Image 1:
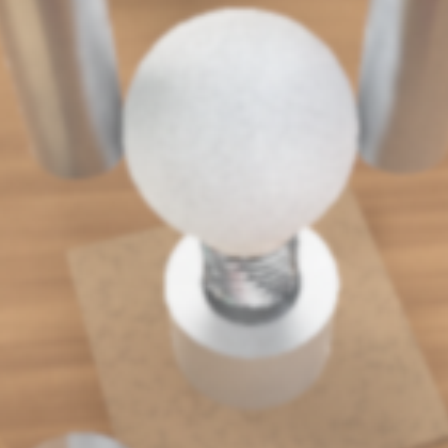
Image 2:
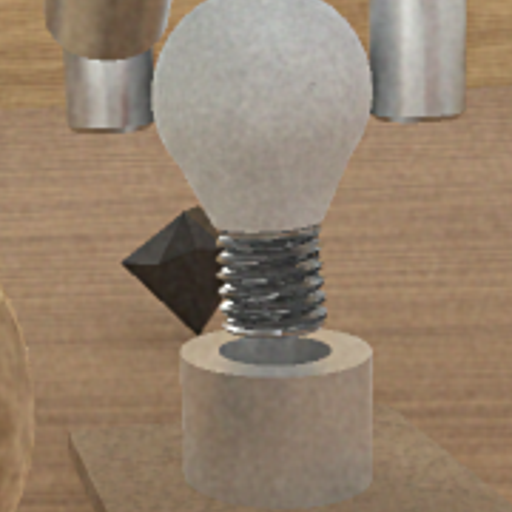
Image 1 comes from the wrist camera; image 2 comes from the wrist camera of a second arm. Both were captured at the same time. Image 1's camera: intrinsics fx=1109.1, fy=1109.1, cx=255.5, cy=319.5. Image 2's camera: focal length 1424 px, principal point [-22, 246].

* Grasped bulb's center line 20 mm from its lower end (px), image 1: [244, 184]
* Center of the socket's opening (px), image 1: [251, 281]
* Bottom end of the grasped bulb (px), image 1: [251, 267]
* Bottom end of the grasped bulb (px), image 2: [274, 326]
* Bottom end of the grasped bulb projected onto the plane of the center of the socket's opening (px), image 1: [251, 279]
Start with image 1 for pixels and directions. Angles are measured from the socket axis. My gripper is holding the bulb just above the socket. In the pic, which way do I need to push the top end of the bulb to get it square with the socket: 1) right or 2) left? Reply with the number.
1
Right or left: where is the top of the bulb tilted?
left
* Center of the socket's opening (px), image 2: [274, 349]
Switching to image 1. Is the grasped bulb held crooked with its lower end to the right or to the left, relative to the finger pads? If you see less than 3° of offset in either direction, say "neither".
neither
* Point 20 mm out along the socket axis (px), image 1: [251, 200]
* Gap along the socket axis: 3.2 mm
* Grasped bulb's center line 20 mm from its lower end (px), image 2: [265, 176]
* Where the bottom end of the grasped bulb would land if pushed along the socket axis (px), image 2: [274, 349]
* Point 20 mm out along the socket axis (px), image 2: [272, 200]
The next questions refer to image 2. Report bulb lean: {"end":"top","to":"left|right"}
{"end":"top","to":"left"}
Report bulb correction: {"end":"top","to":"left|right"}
{"end":"top","to":"right"}
